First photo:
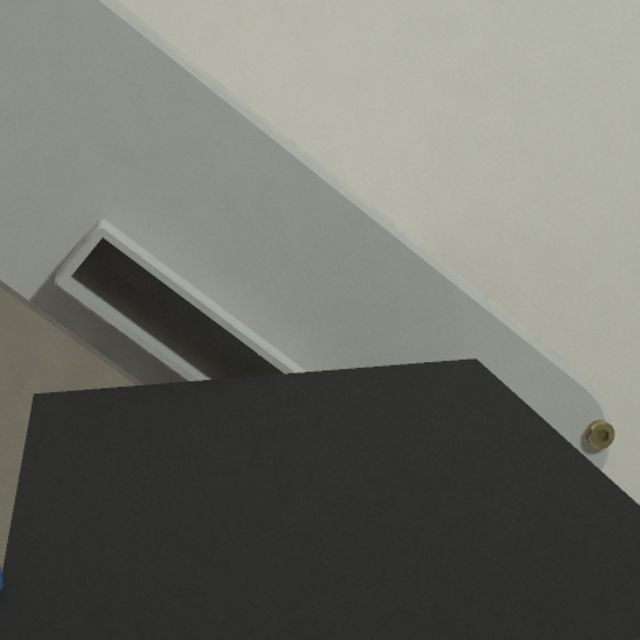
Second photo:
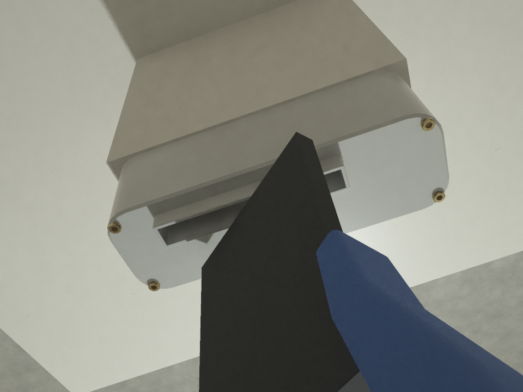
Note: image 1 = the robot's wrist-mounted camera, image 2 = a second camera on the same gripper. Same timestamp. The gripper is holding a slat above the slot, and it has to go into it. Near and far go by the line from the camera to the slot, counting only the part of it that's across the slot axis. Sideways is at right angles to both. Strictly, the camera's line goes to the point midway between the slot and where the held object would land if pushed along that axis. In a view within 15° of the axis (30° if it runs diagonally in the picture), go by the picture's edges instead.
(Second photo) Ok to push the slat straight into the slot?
No. Twist the slat 41 deg clockwise, as seen from its back end. Then slide it straight in.
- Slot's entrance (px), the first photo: x=267, y=395
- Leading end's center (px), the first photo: x=263, y=395
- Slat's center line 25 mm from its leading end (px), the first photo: x=287, y=450
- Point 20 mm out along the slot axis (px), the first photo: x=284, y=436
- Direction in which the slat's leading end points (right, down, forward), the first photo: [-0.21, -0.10, 0.97]
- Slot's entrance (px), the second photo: x=251, y=208
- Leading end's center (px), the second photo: x=252, y=208
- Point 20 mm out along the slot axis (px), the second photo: x=255, y=244
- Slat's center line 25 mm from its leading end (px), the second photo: x=257, y=255
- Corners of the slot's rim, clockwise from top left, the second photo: x=157, y=229, x=341, y=169, x=346, y=187, x=167, y=245
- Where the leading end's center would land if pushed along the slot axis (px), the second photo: x=252, y=207
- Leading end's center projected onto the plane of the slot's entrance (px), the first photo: x=262, y=394
